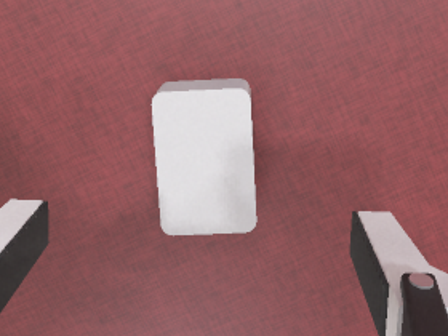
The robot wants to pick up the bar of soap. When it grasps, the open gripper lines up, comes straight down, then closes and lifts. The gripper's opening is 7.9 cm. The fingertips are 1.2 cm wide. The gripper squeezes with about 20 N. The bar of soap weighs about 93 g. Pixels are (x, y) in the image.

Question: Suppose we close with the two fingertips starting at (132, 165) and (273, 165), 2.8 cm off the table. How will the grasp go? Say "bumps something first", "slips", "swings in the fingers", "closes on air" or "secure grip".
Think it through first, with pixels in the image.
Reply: Way in: clear.
Between the pads: nothing. They close 0.3 cm short of it.
Answer: closes on air
